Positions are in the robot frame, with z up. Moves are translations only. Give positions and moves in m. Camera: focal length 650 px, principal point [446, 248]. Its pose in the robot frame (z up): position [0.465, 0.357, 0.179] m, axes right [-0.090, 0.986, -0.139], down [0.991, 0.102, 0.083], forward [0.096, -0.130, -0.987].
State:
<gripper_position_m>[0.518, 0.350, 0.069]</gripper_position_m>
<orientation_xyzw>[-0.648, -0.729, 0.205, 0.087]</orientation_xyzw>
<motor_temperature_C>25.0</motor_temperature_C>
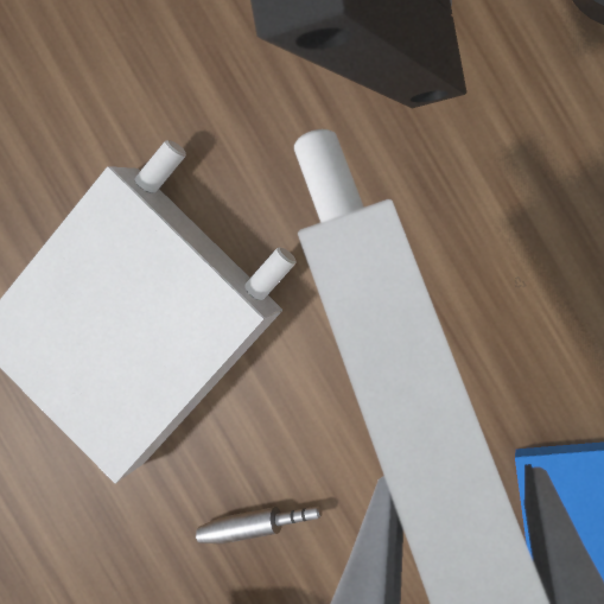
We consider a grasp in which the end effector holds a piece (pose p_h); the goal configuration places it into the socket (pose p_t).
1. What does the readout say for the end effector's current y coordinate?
0.350
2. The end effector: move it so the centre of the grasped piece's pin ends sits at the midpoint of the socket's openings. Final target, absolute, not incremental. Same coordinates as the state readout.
[0.499, 0.362, 0.077]
